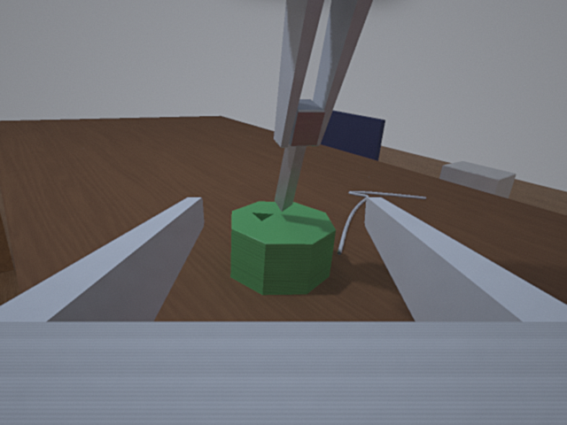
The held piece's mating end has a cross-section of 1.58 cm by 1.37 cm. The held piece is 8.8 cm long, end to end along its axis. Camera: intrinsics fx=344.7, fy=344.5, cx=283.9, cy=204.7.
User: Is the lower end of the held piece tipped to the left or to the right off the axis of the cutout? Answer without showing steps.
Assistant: left

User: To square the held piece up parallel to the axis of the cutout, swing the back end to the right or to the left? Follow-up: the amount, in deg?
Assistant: left, 6°

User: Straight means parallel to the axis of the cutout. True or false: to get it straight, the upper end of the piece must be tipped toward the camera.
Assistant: False

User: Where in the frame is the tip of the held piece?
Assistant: (282, 205)

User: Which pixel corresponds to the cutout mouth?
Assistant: (262, 215)

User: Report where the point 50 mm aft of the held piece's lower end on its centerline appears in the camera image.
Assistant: (294, 153)

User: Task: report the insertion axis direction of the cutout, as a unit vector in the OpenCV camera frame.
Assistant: [-0.07, 0.93, 0.37]

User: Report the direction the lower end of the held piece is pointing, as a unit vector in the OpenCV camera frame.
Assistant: [-0.18, 0.80, 0.58]

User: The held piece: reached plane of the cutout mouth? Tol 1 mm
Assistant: no

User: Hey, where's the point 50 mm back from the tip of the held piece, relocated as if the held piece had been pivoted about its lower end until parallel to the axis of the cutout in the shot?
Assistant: (287, 146)

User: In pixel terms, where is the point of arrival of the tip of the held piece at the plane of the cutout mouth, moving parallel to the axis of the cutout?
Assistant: (282, 217)
